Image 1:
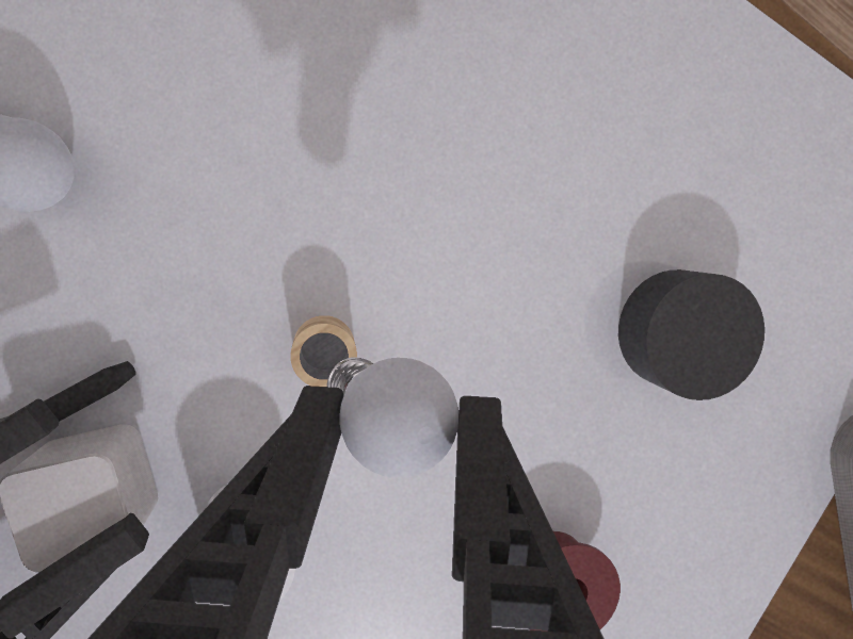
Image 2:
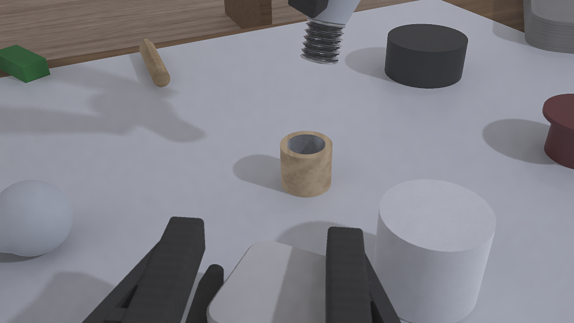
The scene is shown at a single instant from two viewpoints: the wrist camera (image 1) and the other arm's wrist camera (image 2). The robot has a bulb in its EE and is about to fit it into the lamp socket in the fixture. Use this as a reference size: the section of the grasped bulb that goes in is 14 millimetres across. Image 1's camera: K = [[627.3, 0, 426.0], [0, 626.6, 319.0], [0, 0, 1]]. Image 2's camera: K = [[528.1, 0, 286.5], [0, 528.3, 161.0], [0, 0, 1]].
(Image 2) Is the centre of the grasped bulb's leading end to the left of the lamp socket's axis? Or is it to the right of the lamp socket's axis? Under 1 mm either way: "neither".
right
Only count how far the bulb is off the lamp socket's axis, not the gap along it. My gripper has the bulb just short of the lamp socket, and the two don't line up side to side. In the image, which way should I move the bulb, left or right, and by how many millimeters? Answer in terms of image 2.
Left, 4 mm
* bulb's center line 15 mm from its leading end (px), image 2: (327, 17)
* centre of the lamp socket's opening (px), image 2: (306, 144)
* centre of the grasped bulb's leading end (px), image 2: (319, 60)
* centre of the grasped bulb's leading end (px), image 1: (352, 382)
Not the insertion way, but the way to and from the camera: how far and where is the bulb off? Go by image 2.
6 mm too far from the camera
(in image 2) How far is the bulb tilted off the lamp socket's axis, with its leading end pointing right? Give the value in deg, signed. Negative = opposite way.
-9.9
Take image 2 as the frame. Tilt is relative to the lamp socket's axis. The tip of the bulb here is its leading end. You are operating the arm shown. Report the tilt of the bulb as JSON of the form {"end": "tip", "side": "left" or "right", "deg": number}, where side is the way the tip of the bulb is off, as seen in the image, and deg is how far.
{"end": "tip", "side": "left", "deg": 9.9}
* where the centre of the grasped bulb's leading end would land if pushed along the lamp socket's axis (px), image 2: (317, 136)
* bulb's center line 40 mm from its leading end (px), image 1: (420, 432)
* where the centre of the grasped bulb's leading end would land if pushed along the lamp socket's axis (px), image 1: (348, 357)
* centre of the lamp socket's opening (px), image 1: (324, 356)
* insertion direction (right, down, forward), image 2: [0.02, 0.83, 0.55]
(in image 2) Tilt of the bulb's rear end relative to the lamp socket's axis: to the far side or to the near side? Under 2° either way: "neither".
far side
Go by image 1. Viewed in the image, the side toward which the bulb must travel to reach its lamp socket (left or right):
Left
